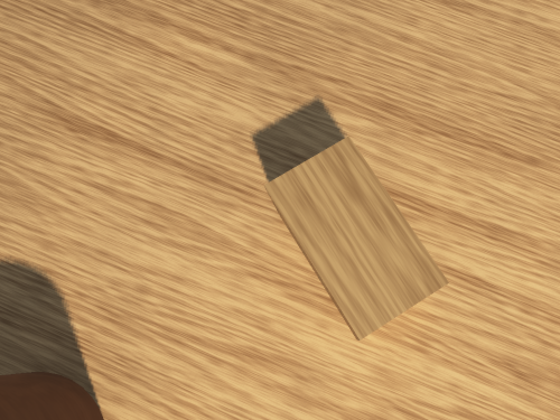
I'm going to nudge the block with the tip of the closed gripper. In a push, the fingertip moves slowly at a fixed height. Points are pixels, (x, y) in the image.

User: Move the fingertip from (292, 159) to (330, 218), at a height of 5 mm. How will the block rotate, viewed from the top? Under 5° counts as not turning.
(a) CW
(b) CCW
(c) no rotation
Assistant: c
